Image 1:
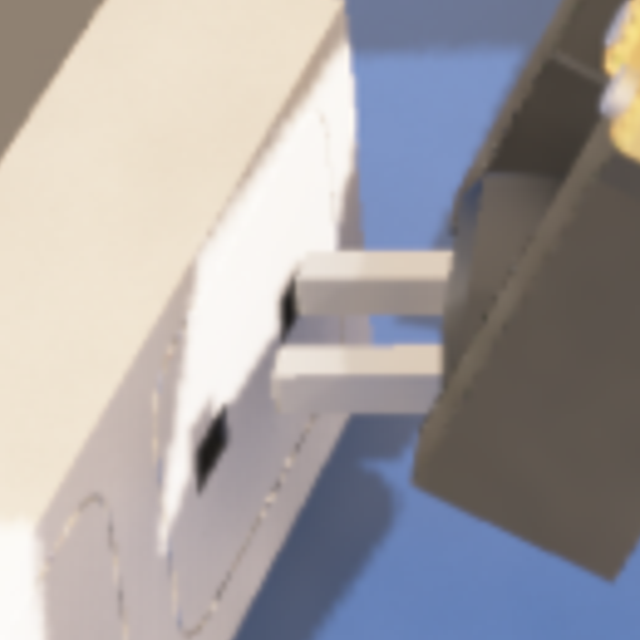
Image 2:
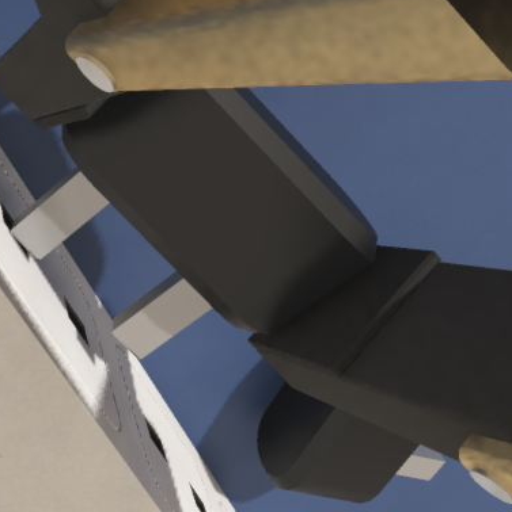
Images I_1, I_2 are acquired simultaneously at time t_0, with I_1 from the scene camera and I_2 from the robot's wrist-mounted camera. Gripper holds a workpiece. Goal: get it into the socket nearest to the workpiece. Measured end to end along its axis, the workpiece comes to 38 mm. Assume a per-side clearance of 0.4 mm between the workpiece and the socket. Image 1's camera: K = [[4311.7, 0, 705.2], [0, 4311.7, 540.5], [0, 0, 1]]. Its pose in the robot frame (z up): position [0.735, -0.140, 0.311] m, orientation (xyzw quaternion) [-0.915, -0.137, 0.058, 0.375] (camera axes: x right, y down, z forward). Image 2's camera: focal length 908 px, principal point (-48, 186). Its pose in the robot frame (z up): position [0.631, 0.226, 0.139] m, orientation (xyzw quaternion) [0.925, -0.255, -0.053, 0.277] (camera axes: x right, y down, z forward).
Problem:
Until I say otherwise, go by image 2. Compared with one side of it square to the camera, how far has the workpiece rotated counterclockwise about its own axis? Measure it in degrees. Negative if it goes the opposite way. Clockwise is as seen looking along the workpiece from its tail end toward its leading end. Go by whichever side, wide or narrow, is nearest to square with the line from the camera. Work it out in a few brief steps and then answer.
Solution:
Across its leading end, its midline runs from (10, 227) to (138, 354)
Square to the camera, that would run from (17, 219) to (135, 366)
So it's rolled about 18° counterclockwise
=> 18
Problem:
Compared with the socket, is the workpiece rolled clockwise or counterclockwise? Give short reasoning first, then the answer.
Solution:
Across its leading end, its midline runs from (10, 227) to (138, 354)
Matched to the socket, that would run from (9, 241) to (135, 337)
So it's rolled about 18° clockwise
=> clockwise
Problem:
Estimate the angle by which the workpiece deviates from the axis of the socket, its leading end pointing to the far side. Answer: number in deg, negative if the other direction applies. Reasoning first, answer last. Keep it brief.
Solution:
If it were straight, the workpiece would be seen about 80° from end-on
It's seen about 69° from end-on
Its tail end leans 80 - 69 = 11° to the near side, so its leading end points to the far side
=> 11
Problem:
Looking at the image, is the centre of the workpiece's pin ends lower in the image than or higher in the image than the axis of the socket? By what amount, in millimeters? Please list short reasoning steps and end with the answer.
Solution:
Leading end at (75, 291), socket at (46, 277)
Gap along the axis ≈ 4.0 mm
Pushed straight in, it lands at (51, 302)
Its miss has a component of 25.0 px toward the bottom of the picture
Scale that way ≈ 6.47 px/mm
Offset = 25.0 / 6.47 = 3.9 mm
=> 3.9 mm lower
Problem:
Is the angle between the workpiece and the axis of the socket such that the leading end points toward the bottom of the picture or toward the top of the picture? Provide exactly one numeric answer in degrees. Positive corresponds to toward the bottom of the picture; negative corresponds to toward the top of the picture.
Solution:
13
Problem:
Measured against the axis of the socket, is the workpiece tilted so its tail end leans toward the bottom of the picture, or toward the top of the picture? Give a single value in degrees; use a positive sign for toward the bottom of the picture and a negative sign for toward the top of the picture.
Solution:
-13
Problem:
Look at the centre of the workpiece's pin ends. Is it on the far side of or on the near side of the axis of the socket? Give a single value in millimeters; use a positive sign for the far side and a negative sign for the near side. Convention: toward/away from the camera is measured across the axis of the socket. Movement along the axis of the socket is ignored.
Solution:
-5.0
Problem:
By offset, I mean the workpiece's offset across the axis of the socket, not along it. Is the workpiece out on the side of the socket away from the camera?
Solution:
No
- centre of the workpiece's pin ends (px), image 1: (288, 331)
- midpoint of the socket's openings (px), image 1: (253, 372)
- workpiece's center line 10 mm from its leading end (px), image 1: (392, 330)
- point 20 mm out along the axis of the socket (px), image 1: (449, 413)
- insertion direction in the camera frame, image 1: [-0.96, -0.21, 0.21]
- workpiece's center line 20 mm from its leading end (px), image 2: (177, 211)
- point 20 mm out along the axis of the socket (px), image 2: (162, 222)
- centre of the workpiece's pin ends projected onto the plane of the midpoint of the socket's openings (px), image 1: (249, 322)
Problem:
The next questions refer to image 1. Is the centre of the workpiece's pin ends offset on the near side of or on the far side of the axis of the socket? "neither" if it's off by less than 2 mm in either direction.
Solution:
near side
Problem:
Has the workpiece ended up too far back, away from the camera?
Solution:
No
